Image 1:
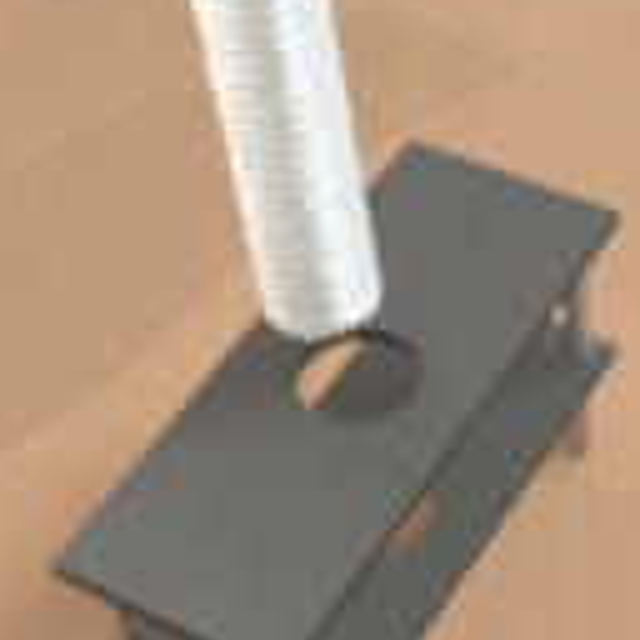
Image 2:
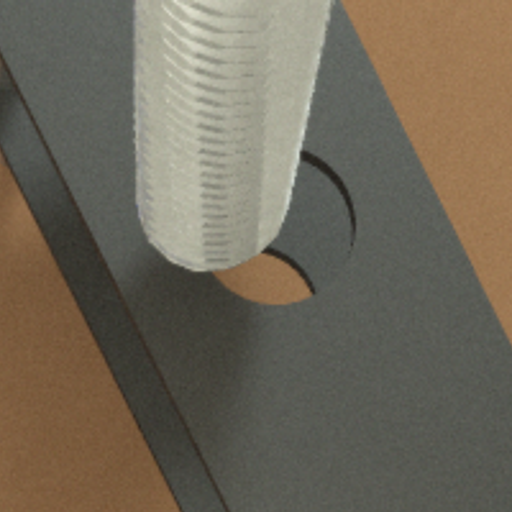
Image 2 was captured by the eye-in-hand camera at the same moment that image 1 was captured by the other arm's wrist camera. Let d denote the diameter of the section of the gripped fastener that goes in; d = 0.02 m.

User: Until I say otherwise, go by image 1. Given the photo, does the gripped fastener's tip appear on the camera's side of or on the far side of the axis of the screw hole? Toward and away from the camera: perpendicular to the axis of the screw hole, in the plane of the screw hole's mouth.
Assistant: Far side

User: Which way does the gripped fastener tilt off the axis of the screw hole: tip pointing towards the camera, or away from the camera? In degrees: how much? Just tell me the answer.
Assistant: Towards, 1°

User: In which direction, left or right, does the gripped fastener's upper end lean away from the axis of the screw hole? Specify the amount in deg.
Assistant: Left, 3°

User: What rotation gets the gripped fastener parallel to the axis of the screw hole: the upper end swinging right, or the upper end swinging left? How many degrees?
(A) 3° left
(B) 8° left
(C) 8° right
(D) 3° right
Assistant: D

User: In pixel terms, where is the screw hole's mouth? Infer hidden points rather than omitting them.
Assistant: [359, 374]

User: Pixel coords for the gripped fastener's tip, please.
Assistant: [322, 299]

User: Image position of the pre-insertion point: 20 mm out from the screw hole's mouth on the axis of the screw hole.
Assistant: [350, 291]

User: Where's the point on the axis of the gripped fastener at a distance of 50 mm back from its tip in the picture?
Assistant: [274, 66]

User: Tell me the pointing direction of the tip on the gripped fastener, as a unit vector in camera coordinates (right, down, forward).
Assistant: [0.10, 0.70, 0.71]

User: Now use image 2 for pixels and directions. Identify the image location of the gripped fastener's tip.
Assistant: [211, 196]

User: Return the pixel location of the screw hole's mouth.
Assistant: [276, 224]

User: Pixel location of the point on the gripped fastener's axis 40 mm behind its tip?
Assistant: [226, 60]

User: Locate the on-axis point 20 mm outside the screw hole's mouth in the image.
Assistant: [295, 161]

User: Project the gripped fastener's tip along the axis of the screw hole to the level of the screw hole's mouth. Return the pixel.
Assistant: [205, 228]

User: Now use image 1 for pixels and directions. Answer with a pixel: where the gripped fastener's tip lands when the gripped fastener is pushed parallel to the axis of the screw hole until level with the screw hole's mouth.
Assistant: [327, 342]
